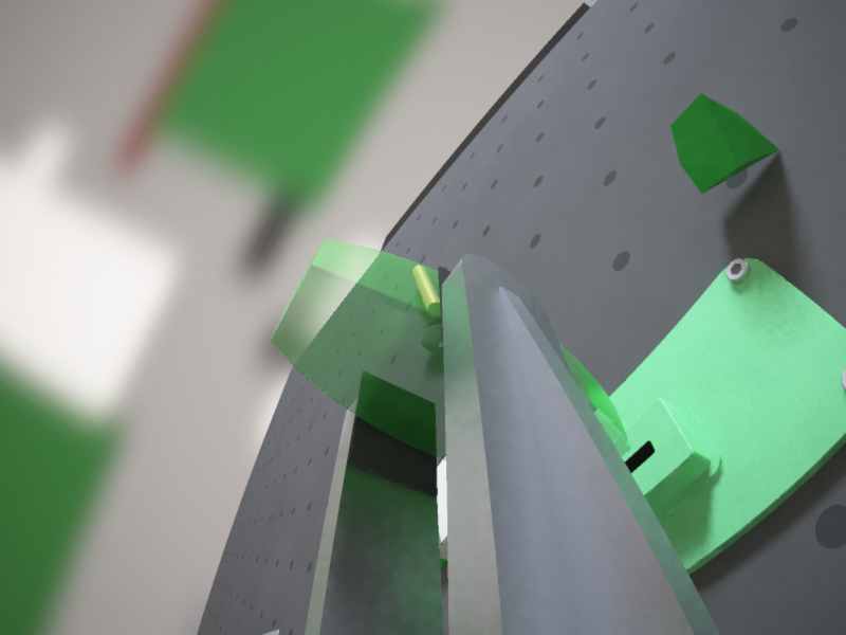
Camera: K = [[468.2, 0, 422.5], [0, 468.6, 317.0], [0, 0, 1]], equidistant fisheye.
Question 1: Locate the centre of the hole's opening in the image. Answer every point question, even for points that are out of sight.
[637, 459]
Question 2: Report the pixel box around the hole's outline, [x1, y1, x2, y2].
[619, 440, 655, 478]
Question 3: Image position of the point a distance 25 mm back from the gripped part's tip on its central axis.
[519, 407]
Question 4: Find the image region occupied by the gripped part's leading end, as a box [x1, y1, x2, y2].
[599, 439, 631, 471]
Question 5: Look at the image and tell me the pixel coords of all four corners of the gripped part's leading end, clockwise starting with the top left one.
[599, 462], [627, 439], [631, 448], [602, 471]
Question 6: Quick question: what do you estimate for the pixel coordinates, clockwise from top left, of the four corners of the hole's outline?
[619, 466], [649, 440], [655, 451], [624, 478]
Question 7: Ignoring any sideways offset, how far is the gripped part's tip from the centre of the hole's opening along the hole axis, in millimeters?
9 mm
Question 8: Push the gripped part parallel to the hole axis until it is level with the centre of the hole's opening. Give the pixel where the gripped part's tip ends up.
[640, 467]
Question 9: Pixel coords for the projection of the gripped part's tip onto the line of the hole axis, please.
[611, 447]
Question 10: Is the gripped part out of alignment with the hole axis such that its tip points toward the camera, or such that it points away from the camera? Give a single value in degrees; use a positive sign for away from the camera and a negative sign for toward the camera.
-0.9
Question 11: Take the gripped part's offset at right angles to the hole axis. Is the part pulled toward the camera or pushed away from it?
pulled
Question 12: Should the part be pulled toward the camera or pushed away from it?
pushed
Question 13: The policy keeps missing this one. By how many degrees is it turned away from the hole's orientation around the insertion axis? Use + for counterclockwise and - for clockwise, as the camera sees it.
-3.9°
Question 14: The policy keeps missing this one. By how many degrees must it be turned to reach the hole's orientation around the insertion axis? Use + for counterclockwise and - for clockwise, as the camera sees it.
3.9°
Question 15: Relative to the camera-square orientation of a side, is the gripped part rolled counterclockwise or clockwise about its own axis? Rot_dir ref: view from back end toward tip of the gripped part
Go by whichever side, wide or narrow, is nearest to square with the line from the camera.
Clockwise
